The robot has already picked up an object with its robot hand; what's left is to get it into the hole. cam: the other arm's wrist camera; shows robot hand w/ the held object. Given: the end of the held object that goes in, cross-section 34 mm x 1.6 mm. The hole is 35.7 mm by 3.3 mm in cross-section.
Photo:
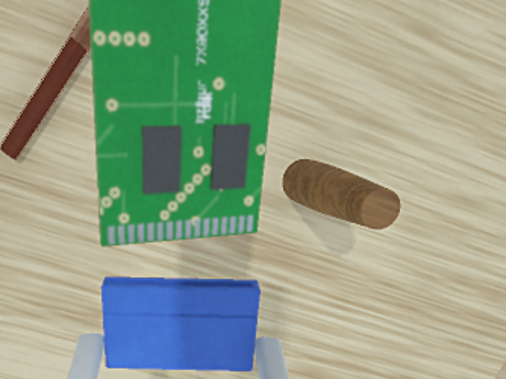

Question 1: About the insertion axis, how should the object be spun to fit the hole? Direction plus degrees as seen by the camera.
CW 21°
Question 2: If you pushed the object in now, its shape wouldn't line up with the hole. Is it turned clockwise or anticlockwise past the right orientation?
It's turned anticlockwise past it.
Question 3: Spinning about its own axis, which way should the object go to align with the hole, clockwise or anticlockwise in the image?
It should go clockwise.
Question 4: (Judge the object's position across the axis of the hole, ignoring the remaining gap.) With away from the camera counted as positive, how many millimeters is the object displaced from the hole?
-18.0 mm
